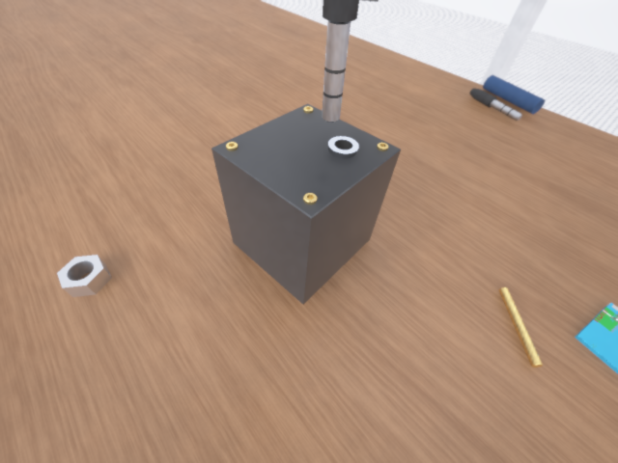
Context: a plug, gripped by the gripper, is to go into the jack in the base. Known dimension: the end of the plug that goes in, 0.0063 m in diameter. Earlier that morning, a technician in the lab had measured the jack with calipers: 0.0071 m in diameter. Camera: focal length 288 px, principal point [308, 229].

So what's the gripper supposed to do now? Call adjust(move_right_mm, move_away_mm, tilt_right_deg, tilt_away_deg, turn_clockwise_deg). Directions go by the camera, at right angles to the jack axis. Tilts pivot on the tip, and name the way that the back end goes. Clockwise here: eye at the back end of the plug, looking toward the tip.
adjust(6.0, 1.6, 2, 2, 0)
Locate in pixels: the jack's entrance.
[343, 144]
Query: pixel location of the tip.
[330, 119]
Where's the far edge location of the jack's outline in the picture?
[344, 139]
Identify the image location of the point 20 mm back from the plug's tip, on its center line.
[336, 57]
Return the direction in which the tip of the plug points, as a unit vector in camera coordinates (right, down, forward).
[-0.02, 0.62, 0.78]
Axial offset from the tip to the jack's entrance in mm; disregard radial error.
10.4 mm
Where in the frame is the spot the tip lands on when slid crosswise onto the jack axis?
[347, 119]
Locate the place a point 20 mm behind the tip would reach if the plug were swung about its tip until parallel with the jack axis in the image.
[338, 56]
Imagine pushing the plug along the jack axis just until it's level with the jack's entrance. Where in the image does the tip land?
[327, 145]
